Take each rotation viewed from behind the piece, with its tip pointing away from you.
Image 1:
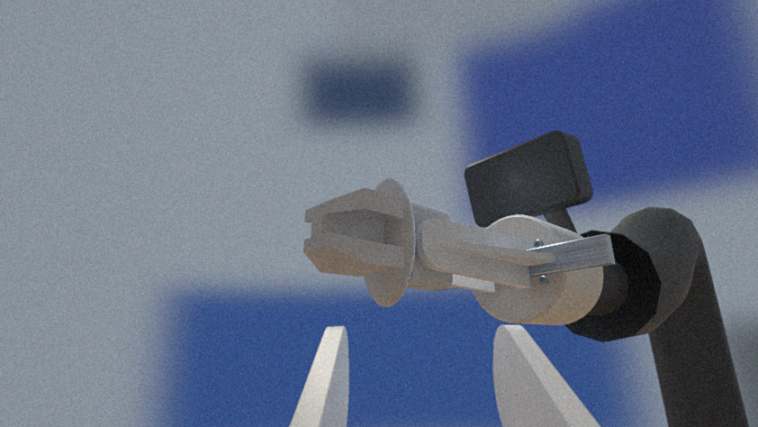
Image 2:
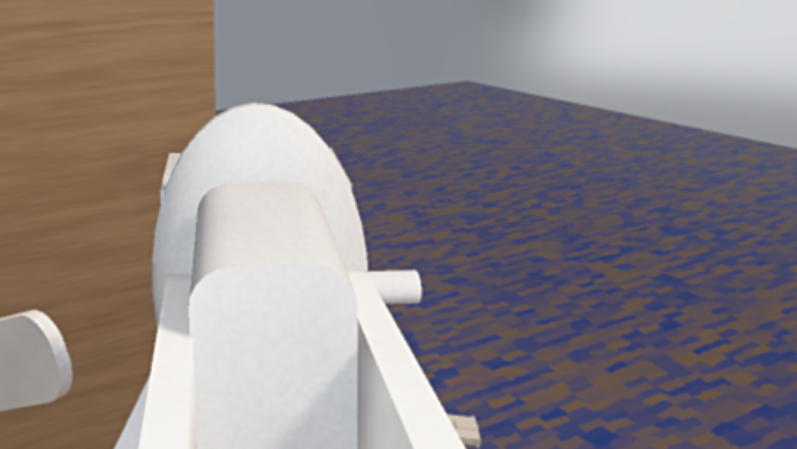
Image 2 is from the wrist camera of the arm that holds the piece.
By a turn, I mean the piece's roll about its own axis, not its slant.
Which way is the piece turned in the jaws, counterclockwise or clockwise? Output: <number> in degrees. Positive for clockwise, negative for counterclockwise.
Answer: -2

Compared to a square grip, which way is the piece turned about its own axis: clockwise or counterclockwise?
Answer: Counterclockwise
